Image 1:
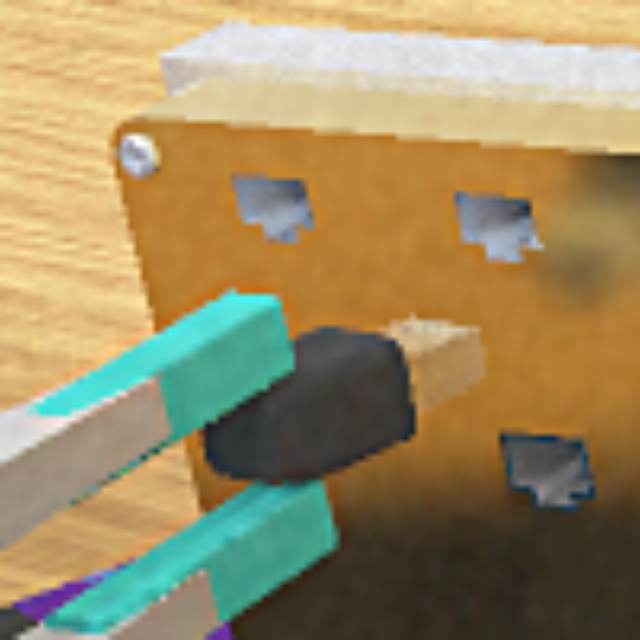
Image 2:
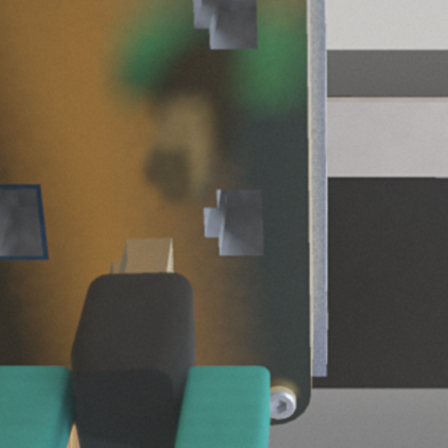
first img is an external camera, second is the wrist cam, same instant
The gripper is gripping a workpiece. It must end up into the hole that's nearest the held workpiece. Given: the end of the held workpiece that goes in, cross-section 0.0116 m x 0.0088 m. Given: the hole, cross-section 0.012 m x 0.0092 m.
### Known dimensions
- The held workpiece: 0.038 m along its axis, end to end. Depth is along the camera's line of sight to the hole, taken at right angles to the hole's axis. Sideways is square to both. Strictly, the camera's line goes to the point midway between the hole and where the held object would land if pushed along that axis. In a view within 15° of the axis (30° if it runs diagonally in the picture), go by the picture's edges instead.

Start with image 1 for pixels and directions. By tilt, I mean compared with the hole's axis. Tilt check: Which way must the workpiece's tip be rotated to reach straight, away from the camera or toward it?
The tip must be rotated 5° away from the camera.

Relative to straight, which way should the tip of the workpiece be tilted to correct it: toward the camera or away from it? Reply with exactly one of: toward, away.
away

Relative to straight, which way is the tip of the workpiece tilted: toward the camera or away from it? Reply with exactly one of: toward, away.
toward

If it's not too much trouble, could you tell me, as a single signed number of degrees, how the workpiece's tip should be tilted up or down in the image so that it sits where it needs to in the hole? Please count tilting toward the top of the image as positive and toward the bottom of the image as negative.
+7°

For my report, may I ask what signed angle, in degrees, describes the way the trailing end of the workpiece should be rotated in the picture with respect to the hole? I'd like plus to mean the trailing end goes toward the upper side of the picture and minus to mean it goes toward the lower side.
-7°

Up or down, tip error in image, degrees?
Down 7°

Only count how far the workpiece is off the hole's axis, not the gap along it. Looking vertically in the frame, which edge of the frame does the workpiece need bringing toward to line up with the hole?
The top edge

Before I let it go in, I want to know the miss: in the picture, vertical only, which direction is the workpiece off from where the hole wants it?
Down

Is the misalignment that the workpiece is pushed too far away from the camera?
Yes
